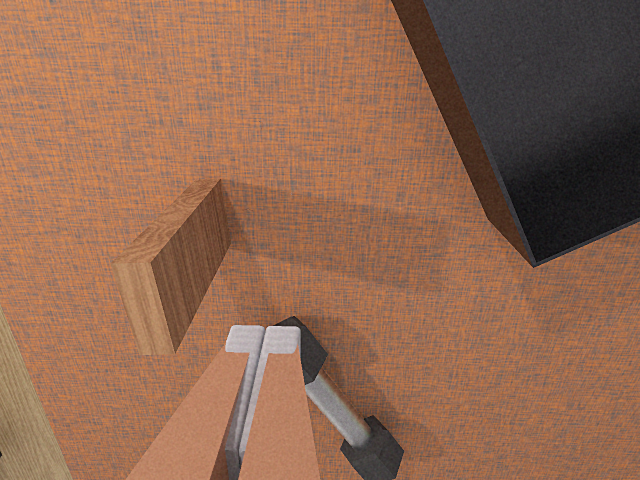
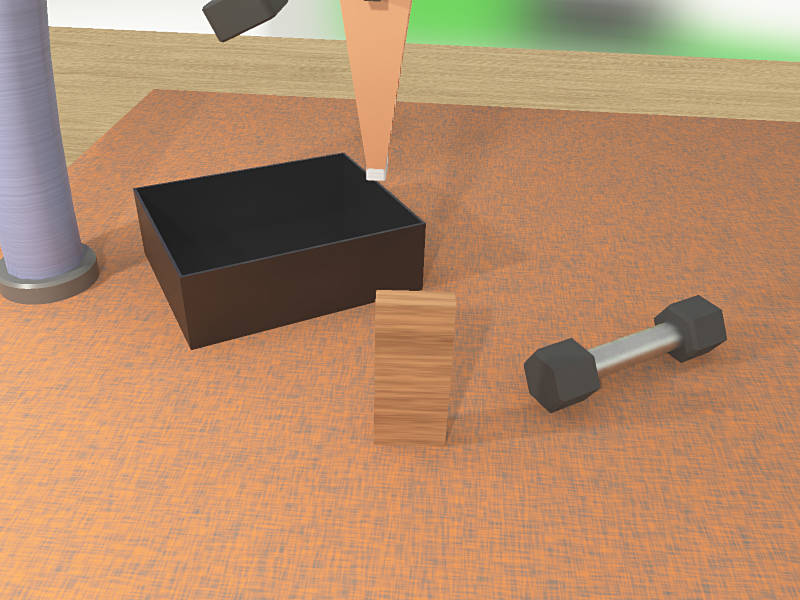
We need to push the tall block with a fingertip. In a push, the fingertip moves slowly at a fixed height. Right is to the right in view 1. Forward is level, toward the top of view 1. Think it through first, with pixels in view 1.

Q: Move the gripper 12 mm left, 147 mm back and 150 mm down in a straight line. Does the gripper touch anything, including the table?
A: Path of the gripper's tip: (266, 342) to (289, 358)
Height above the table: 178 mm to 27 mm
After 187 mm, a finger hits the dumbbell at (286, 363).
Answer: Yes
